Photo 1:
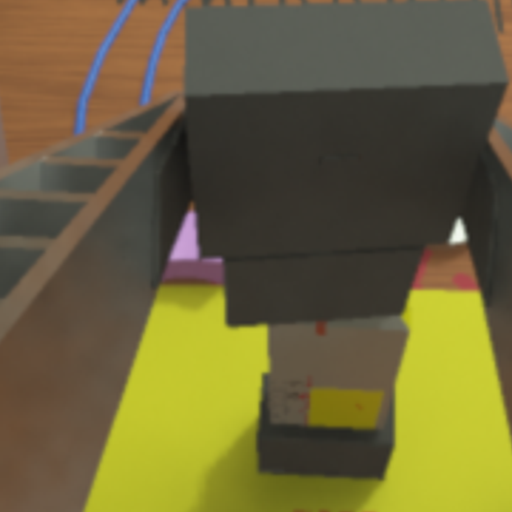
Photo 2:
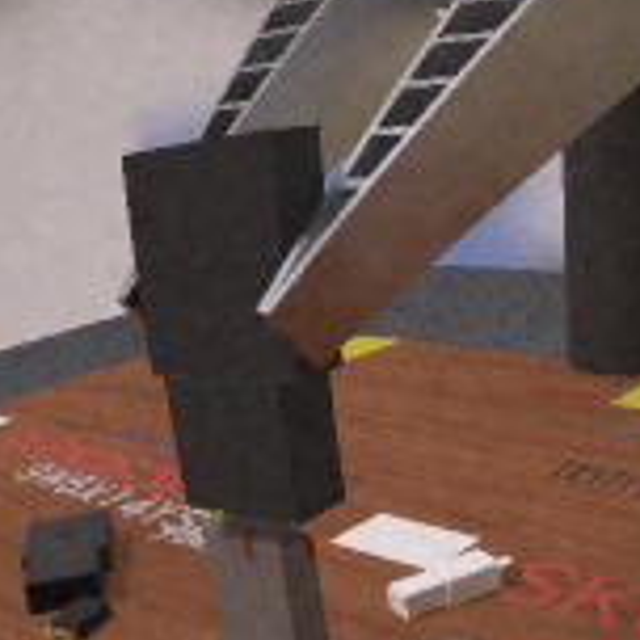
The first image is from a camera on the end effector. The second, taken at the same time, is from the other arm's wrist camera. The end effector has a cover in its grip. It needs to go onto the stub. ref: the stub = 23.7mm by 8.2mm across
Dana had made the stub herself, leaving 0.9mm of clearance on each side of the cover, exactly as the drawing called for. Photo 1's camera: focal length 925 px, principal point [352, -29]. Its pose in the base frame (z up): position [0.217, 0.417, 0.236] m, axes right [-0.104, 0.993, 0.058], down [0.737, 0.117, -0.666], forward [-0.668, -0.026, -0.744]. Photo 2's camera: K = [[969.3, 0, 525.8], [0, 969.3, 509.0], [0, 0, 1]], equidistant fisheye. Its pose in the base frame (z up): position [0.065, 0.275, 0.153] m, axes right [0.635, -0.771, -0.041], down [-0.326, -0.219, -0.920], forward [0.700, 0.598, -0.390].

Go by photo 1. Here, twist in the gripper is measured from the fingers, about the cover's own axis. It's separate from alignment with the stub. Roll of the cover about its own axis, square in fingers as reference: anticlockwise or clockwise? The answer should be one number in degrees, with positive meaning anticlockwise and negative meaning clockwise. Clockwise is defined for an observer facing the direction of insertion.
+8.1
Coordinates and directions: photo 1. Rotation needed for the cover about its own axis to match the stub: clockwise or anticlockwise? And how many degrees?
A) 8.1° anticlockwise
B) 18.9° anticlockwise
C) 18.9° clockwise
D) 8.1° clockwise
D
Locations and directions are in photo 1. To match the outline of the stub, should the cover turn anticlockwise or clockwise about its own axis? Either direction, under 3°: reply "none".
Clockwise
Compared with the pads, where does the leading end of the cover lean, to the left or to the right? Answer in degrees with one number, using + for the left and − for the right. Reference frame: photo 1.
+2.2
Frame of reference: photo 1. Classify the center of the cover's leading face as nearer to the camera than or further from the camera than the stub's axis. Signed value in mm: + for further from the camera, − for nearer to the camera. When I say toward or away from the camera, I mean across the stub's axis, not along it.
+0.2
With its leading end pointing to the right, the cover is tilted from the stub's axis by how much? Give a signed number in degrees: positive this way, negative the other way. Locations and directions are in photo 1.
-1.6
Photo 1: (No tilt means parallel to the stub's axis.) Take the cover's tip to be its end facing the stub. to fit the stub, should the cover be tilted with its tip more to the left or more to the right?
right
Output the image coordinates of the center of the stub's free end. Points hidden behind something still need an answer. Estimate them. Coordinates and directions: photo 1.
[340, 297]
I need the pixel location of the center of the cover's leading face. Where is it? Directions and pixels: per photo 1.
[313, 282]
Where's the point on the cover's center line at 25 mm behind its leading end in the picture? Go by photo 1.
[322, 210]
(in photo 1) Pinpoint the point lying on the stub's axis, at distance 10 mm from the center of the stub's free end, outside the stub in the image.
[343, 272]
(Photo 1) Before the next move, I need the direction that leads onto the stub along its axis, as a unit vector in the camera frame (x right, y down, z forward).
[-0.06, 0.67, 0.74]
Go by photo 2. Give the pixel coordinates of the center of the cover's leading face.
[264, 502]
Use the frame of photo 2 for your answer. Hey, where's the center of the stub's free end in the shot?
[253, 520]
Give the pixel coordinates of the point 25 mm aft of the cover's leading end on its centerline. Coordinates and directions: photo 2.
[242, 367]
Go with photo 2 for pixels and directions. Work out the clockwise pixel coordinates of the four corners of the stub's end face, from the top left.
[212, 513], [229, 505], [296, 527], [279, 535]
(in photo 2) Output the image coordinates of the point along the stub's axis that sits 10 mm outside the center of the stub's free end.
[245, 469]
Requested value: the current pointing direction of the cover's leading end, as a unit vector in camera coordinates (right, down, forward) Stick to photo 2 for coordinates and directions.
[0.06, 0.93, 0.37]
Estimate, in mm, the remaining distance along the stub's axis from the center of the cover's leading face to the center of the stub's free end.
4.6 mm
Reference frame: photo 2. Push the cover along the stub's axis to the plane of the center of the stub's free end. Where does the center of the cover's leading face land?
[267, 526]
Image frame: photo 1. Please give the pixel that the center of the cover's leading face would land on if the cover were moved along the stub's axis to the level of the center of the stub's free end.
[312, 293]
